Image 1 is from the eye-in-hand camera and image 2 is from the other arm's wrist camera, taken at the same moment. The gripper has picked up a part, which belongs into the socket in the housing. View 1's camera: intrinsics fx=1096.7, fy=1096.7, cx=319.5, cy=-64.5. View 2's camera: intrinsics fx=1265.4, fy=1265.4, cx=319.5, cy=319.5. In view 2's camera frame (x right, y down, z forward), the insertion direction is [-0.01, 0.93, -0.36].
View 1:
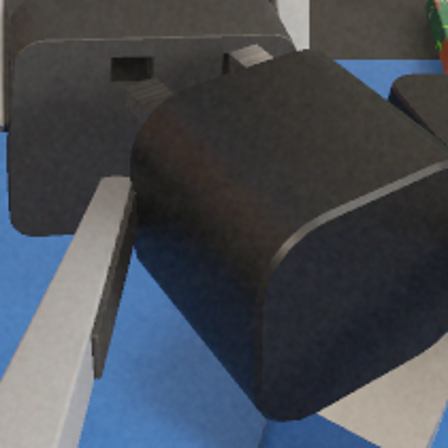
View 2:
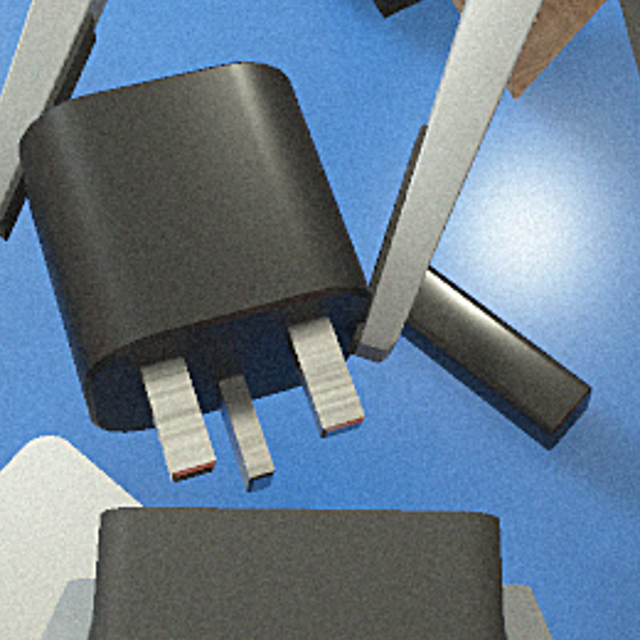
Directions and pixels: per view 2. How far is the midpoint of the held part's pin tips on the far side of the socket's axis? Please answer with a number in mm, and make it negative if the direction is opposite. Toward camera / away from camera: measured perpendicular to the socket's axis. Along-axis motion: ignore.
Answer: -4.1
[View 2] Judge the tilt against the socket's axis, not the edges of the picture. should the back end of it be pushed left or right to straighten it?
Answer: right
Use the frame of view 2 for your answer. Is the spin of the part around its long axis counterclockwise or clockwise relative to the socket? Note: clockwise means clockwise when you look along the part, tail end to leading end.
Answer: Counterclockwise
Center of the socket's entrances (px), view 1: [184, 109]
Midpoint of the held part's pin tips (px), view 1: [192, 114]
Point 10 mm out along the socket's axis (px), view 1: [193, 137]
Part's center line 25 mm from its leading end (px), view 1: [263, 183]
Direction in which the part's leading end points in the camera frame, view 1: [-0.58, -0.37, 0.72]
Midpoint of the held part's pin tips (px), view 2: [265, 470]
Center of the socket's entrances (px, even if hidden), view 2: [263, 532]
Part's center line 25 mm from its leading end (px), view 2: [215, 320]
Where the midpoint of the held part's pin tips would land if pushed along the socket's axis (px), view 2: [263, 527]
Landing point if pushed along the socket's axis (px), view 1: [185, 91]
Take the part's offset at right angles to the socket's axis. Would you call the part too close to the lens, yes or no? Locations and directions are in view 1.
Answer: Yes
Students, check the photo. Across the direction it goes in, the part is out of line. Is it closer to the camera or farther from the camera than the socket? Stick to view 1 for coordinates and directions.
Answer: Closer
